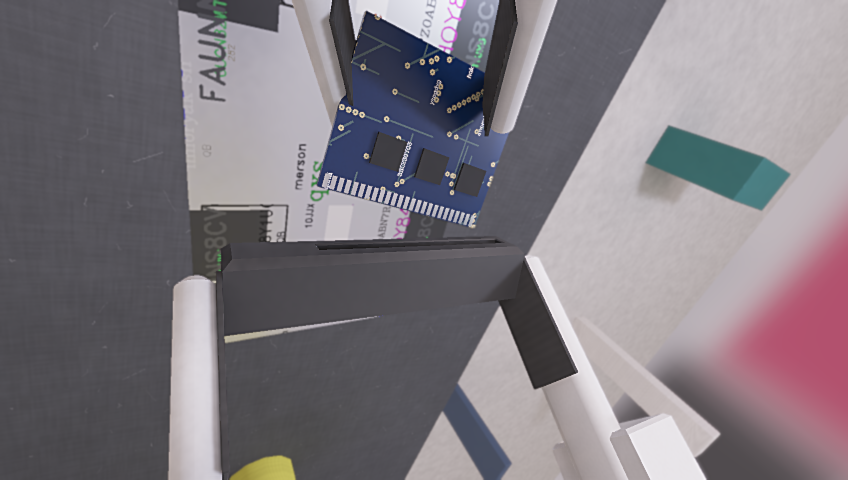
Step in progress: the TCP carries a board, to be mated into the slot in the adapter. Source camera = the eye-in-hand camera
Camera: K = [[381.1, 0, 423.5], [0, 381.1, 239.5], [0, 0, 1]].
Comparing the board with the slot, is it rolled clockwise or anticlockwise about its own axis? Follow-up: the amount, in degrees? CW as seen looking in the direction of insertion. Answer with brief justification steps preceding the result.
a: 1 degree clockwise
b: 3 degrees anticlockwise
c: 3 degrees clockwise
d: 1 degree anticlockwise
Across its leading end, its midline runs from x=318, y=186 to x=471, y=227
Matched to the slot, that would run from x=319, y=187 to x=468, y=226
So it's rolled about 3° clockwise
=> c
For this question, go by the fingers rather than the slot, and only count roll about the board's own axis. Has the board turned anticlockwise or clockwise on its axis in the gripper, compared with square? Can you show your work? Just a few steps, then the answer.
Across its leading end, its midline runs from x=318, y=186 to x=471, y=227
Square in the fingers, that would run from x=320, y=182 to x=483, y=235
So it's rolled about 26° anticlockwise
=> anticlockwise
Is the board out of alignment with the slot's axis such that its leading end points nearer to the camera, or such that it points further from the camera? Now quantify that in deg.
6 degrees nearer
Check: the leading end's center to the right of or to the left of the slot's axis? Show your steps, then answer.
Leading end at x=403, y=209, slot at x=420, y=243
Gap along the axis ≈ 5.7 mm
Pushed straight in, it lands at x=401, y=227
Its miss has a component of 20.9 px to the left
Scale that way ≈ 3.54 px/mm
Offset = 20.9 / 3.54 = 5.9 mm
=> left
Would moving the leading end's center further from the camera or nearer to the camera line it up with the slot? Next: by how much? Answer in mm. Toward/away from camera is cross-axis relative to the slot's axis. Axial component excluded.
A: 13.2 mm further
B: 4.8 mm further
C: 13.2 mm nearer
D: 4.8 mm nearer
C
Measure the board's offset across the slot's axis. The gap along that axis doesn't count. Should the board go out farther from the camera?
No
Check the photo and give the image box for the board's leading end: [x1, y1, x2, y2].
[318, 186, 472, 228]
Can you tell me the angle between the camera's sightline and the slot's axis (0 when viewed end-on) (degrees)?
73
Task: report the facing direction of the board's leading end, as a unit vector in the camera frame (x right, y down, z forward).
[-0.32, 0.93, 0.18]
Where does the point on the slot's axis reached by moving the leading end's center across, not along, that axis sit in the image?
x=423, y=222
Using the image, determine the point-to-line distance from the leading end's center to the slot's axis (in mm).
14.5
